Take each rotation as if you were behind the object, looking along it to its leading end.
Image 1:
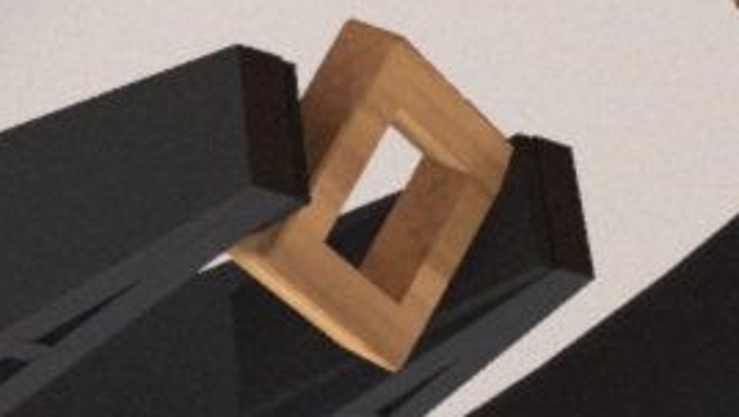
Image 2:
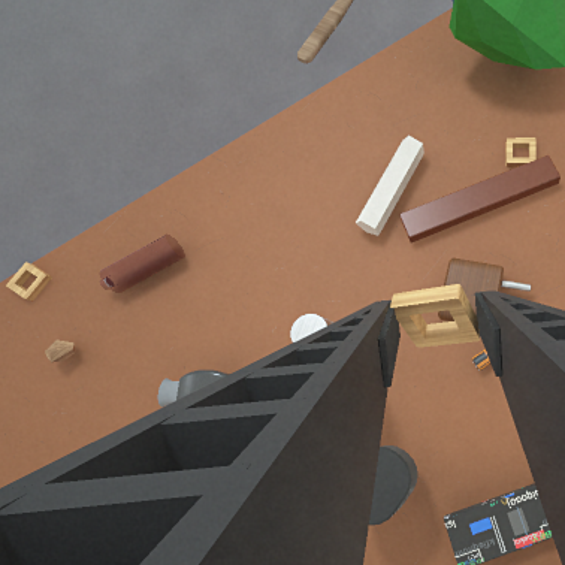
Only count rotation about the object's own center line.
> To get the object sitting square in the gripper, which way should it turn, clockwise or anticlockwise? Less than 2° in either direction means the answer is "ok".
clockwise
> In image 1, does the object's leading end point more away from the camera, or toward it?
toward
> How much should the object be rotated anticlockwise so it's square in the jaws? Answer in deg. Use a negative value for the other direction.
-17.7
